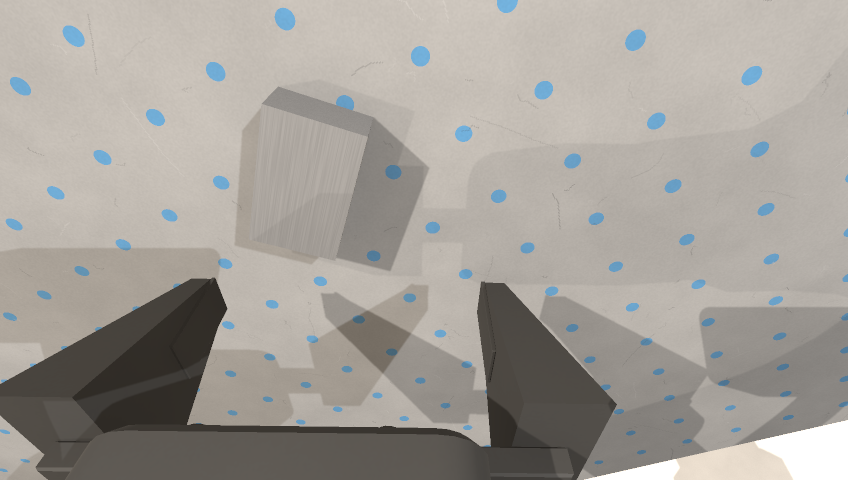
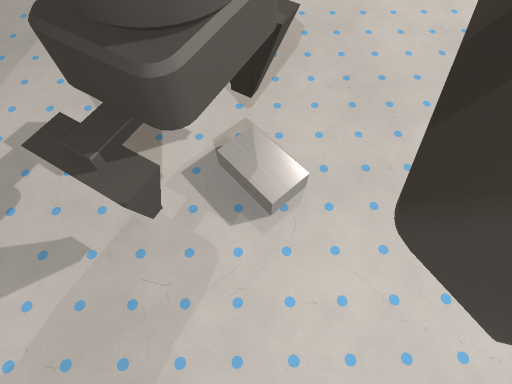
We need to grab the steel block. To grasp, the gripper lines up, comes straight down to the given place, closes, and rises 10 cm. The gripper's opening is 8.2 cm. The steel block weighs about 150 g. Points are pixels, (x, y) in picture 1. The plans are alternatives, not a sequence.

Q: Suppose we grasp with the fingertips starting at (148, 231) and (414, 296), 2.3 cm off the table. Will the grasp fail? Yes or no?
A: Yes

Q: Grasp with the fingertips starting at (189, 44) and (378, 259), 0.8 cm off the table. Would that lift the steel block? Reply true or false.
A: true

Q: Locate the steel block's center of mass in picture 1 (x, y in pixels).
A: (308, 180)

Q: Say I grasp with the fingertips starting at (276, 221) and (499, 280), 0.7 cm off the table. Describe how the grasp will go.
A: A finger hits the steel block on the way in.

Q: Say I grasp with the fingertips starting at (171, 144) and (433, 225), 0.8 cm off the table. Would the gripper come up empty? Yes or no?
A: No

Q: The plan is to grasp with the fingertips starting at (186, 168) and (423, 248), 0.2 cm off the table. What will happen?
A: It's held firmly, and lifts cleanly.
